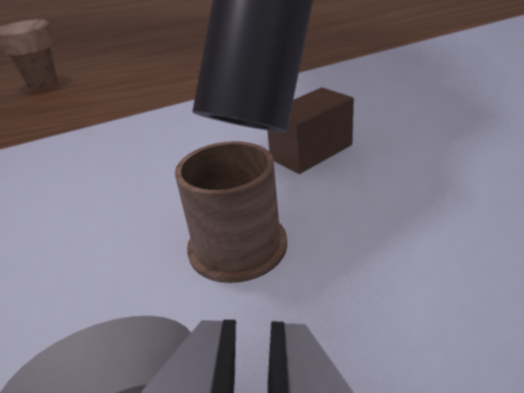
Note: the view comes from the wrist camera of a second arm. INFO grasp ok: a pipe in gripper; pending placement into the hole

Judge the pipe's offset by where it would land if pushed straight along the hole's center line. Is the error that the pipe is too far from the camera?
No

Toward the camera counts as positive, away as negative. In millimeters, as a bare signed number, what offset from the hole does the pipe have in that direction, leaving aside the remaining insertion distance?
6.0

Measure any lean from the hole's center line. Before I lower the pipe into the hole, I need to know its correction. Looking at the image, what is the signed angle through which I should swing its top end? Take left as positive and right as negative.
19.4°

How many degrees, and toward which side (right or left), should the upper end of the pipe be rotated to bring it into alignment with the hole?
19.4° to the left

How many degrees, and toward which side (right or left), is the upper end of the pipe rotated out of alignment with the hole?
19.4° to the right

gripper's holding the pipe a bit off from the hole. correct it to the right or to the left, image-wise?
to the left

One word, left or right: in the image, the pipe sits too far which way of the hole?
right

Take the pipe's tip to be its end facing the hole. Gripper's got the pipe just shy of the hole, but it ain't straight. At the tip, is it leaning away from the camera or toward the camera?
Toward

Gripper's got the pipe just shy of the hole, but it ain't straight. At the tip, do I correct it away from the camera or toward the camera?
Away
